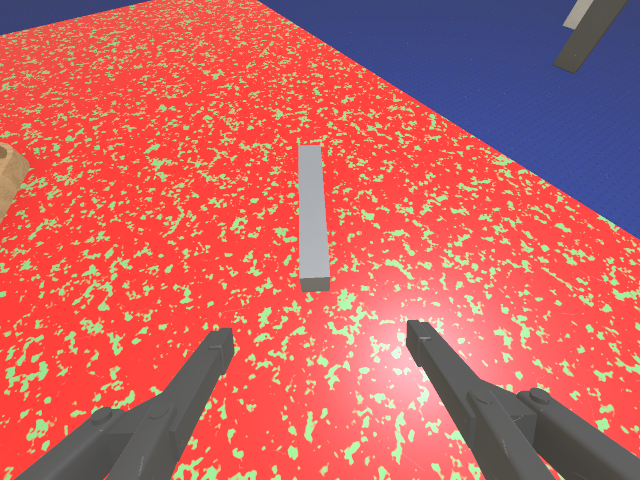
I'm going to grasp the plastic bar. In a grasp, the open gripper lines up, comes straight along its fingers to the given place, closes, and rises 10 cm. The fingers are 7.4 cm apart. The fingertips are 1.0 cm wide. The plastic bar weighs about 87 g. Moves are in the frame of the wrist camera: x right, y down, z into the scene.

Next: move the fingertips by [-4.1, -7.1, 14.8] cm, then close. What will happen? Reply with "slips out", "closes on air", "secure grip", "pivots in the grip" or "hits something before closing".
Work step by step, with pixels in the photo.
Open fingertips: [237, 211] and [315, 208]
Their height above the table: 1.1 cm
Way in: a finger hits the plastic bar at [321, 218].
Answer: hits something before closing
